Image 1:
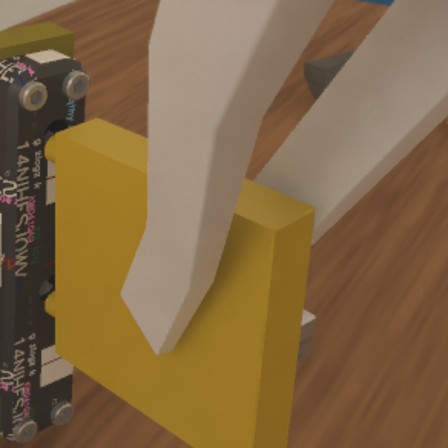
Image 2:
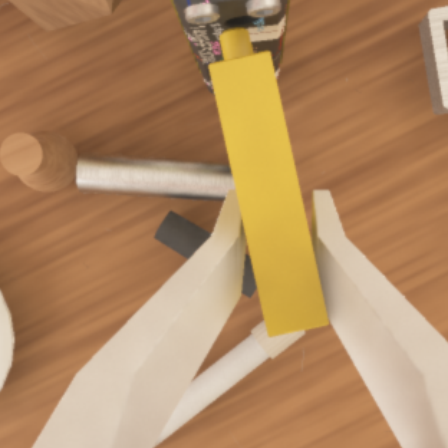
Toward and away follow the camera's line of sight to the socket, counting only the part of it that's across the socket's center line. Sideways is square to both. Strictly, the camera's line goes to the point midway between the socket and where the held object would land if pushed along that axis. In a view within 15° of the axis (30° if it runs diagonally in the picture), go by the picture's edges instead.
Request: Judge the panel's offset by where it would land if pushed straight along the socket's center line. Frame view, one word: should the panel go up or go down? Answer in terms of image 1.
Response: up
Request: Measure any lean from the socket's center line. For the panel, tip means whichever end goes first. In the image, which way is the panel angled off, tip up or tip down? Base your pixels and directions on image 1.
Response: Tip down
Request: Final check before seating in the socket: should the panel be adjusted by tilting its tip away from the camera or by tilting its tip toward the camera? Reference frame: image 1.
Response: It should be adjusted by tilting its tip 3° away from the camera.
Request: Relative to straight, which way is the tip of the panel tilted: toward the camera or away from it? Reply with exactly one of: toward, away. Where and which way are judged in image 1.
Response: toward
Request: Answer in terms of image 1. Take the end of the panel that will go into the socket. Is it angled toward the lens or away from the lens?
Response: Toward the lens
